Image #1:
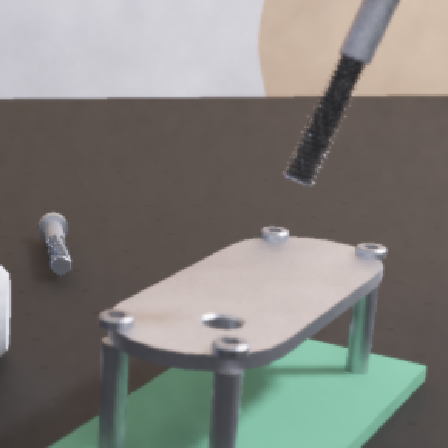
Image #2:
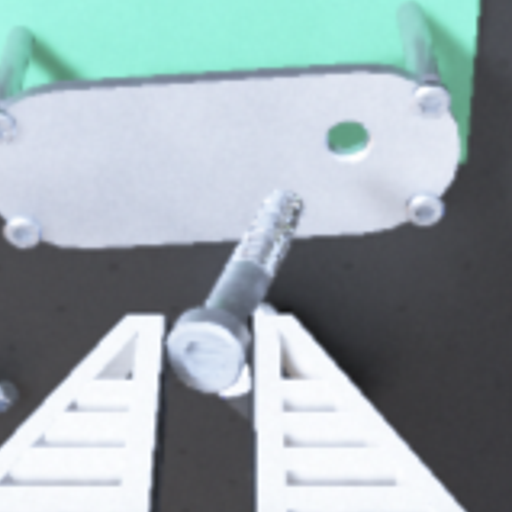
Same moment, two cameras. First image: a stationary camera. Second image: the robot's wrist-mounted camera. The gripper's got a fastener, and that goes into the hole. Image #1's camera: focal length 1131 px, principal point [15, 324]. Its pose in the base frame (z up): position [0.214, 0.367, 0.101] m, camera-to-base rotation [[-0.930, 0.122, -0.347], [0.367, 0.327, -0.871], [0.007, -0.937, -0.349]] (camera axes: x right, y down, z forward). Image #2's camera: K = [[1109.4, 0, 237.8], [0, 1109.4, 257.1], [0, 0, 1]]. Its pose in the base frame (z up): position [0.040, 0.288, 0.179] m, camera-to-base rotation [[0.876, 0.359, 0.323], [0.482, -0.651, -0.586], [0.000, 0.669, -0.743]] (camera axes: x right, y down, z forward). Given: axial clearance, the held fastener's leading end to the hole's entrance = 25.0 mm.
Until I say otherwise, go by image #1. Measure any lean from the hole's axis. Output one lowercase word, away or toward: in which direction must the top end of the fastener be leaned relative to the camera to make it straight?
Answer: toward
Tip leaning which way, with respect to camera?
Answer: Toward the camera.
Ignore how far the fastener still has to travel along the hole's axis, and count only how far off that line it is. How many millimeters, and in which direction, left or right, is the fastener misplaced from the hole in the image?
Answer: 10.9 mm, right
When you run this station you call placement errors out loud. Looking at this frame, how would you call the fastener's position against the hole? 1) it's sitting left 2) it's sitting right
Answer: 2
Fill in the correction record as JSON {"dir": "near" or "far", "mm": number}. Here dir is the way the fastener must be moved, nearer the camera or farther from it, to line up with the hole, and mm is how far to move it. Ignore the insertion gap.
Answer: {"dir": "near", "mm": 7.2}
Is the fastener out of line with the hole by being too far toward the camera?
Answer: No
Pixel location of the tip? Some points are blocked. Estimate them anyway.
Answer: [297, 180]
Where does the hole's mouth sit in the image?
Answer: [222, 321]
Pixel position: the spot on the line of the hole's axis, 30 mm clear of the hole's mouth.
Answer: [234, 157]
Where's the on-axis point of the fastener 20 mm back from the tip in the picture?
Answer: [347, 73]
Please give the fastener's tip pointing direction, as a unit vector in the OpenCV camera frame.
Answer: [-0.36, 0.89, 0.29]
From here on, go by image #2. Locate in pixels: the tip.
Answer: [284, 207]
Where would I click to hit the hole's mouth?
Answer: [348, 141]
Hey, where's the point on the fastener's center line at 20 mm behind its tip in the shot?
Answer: [251, 270]
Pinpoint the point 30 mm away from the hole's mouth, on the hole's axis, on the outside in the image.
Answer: [363, 263]
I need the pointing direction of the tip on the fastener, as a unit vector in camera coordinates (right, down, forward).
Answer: [0.25, -0.44, 0.86]
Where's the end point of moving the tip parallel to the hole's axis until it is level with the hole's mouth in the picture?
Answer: [279, 108]
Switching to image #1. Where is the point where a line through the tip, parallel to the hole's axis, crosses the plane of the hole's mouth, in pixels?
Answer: [284, 313]
